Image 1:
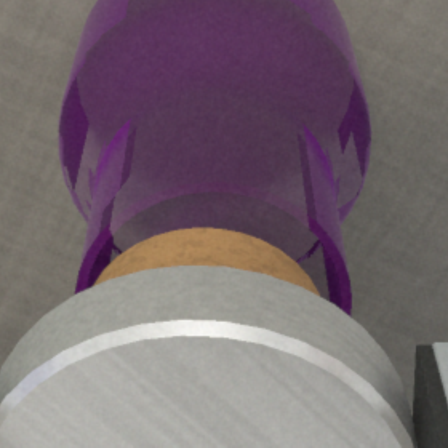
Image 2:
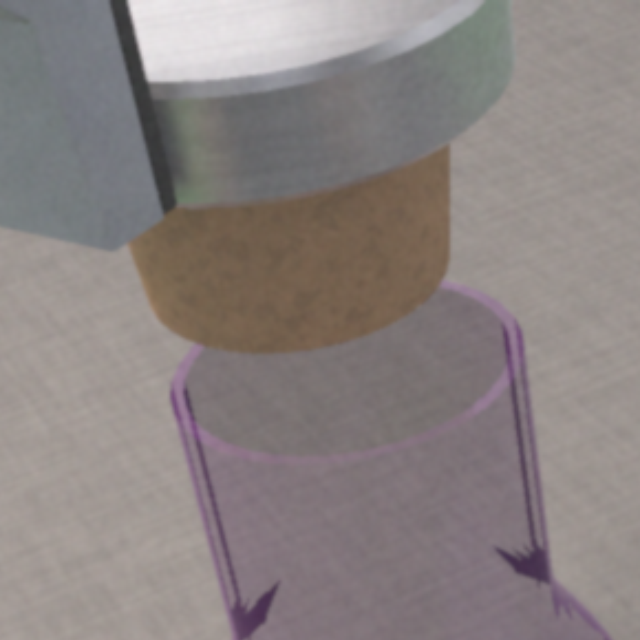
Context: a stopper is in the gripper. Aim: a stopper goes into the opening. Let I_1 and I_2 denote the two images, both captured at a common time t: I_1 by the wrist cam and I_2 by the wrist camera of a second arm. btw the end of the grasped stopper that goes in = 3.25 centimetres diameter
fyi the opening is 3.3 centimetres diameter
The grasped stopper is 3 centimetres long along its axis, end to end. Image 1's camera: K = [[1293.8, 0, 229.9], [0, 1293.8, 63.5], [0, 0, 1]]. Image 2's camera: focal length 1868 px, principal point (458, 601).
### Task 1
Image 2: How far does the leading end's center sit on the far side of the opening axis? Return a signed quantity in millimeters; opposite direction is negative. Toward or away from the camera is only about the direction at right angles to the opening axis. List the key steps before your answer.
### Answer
Image 2: leading end at (298, 270), opening at (346, 363)
Image 1: leading end at (204, 332), opening at (213, 306)
Let g be the gap along the axis, d the offset away from image 2's camera, and s the offset to the right in image 2
s ≈ -2.8 mm
In image 2 it looks 9.6 mm out along the axis: 0.87 g + 0.5 d = 9.6
In image 1 it looks 3.1 mm out along the axis: 0.54 g - 0.59 d + 0.61 s = 3.1
Solving: g = 10.3 mm, d = 1.3 mm
Final answer: 1.3

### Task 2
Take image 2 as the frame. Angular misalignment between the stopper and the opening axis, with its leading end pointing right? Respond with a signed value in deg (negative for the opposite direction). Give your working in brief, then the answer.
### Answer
Leading end at (298, 270)
20 mm back along its center line: (264, 76)
If it were straight, that would be at (258, 73)
The difference has a component of 5.1 px right
At about 11.1 px/mm, that's 5.1 / 11.1 = 0.5 mm
Its back end leans asin(0.5 / 20) = 1° that way, so its leading end points left
Final answer: -1

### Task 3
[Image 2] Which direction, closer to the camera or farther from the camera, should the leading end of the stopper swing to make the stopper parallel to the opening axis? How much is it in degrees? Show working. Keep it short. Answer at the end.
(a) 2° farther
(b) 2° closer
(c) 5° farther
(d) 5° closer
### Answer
If it were straight, the stopper would be seen about 63° from end-on
It's seen about 61° from end-on
Its back end leans 63 - 61 = 2° closer to the camera, so its leading end points farther from the camera
Final answer: b
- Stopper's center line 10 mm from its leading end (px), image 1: (202, 386)
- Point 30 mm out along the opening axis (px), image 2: (290, 76)
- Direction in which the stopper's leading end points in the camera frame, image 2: [0.10, 0.76, 0.64]
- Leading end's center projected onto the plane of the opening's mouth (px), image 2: (317, 362)
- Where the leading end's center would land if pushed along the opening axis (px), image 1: (205, 286)

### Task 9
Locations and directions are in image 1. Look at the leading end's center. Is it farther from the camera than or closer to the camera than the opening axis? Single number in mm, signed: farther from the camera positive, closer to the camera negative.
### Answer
-2.9
